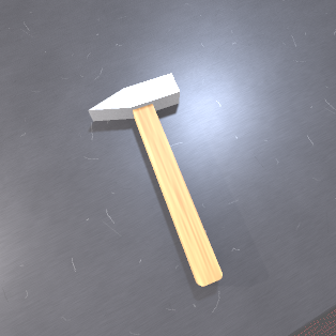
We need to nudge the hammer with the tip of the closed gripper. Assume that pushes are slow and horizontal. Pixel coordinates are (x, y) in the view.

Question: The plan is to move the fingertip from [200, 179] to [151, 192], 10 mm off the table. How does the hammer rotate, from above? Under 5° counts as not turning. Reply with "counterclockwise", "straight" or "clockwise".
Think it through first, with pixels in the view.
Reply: In the view, it goes mostly left.
The center of mass is at [145, 108].
The push's line passes below the center of mass.
Pushing left, below the center of mass, turns it clockwise.
Answer: clockwise
